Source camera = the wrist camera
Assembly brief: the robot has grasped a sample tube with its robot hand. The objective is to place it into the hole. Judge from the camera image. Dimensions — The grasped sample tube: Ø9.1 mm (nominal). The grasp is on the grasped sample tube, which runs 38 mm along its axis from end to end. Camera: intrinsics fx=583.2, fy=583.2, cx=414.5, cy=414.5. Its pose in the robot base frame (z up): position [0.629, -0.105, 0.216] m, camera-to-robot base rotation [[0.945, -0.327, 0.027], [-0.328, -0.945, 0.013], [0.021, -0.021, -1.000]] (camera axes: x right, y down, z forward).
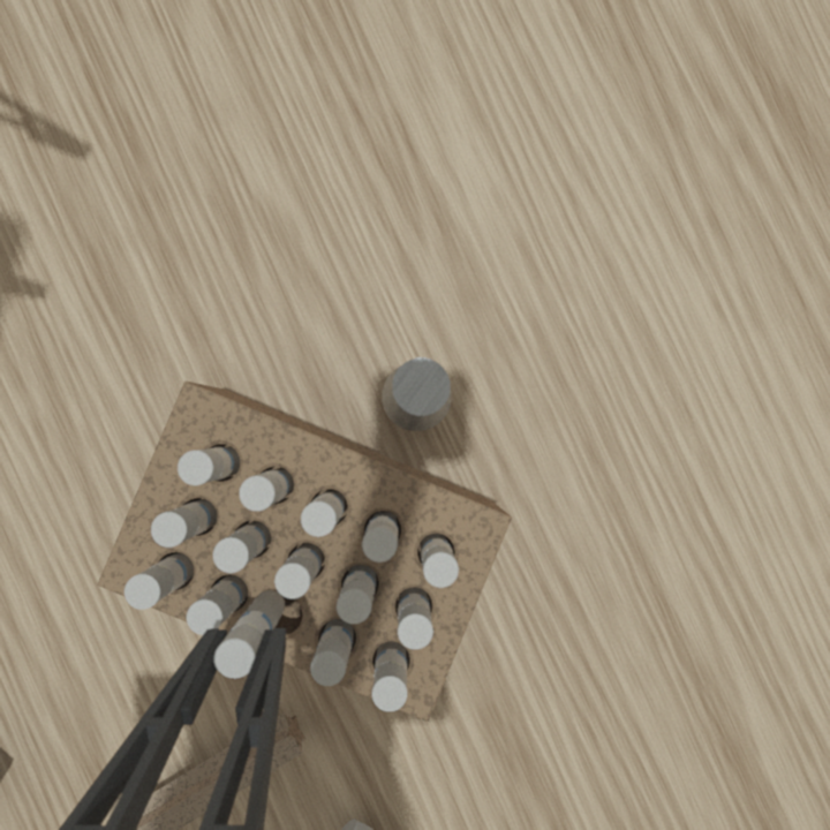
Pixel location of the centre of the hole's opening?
(282, 616)
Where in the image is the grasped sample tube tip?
(270, 604)
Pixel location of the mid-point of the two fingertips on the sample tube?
(247, 636)
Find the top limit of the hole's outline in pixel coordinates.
(282, 597)
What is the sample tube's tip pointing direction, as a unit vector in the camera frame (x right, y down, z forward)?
[-0.03, -0.01, 1.00]
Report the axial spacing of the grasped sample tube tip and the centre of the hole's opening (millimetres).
0 mm
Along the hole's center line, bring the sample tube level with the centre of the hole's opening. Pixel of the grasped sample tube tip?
(270, 603)
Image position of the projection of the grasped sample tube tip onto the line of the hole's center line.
(282, 617)
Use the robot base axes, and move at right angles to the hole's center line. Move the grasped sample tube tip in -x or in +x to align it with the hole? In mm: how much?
+x, 2 mm
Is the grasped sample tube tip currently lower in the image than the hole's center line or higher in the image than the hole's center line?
higher
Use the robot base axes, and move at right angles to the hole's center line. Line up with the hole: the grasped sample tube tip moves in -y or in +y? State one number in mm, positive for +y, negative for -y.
-5
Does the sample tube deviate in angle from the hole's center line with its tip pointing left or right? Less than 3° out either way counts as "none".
none
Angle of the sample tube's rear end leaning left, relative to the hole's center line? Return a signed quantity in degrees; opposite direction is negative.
-1
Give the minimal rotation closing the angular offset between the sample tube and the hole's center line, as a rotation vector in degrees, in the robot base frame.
[-2, 0, 0]
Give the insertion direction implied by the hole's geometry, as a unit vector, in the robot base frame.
[0.00, 0.00, -1.00]
